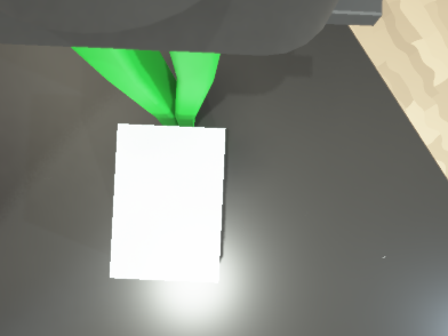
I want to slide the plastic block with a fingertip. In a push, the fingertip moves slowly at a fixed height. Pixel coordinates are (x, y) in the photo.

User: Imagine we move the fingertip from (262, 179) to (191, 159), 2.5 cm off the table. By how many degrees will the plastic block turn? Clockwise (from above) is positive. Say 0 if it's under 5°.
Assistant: -30
